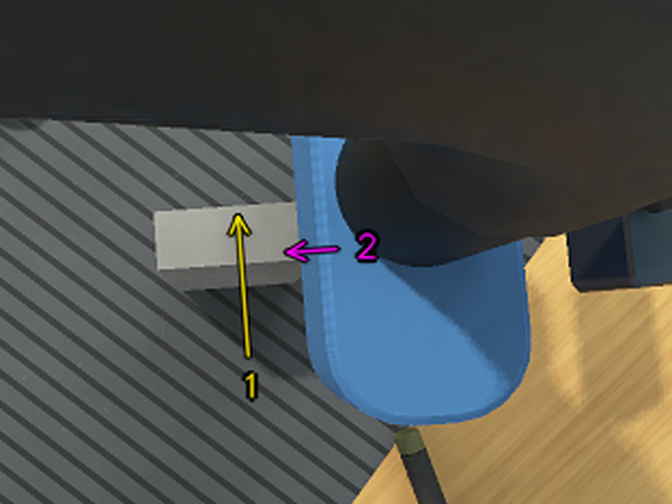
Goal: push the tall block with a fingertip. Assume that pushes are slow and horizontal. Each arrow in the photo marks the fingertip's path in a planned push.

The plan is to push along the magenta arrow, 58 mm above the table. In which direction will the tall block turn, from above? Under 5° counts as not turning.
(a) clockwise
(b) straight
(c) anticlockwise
b
